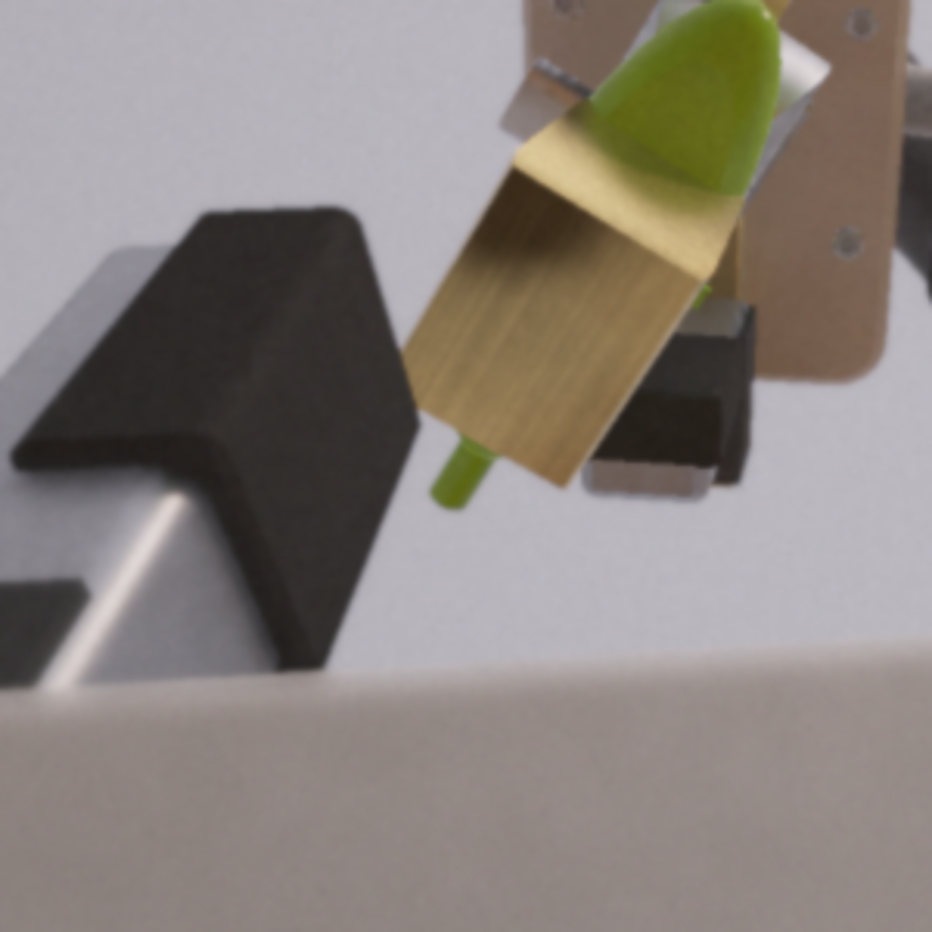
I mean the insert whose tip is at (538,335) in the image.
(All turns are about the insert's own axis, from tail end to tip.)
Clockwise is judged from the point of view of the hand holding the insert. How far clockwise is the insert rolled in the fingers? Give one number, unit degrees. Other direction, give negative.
-30

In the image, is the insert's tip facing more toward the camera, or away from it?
toward
